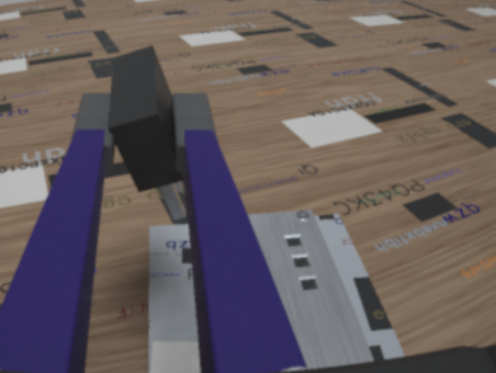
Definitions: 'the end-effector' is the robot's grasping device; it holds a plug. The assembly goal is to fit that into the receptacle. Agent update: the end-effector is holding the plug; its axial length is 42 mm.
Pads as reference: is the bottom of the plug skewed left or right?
right
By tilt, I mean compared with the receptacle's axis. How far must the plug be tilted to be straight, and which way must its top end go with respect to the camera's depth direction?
12 degrees, top end away from the camera
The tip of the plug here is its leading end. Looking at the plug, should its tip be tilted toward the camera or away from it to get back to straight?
toward
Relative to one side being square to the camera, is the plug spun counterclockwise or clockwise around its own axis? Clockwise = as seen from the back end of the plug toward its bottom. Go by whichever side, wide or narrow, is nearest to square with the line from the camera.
clockwise
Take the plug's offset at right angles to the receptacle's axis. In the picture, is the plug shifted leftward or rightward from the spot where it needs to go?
It's shifted leftward.
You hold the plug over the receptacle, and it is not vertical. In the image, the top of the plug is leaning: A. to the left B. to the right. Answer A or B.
A
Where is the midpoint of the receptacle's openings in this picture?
(301, 260)
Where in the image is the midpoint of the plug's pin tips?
(177, 187)
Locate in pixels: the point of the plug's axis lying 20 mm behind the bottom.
(157, 141)
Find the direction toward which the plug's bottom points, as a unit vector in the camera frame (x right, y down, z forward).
[0.33, 0.77, 0.54]
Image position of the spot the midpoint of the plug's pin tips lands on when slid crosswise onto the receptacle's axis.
(313, 179)
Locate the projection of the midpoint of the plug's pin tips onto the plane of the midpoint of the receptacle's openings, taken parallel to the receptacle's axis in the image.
(178, 269)
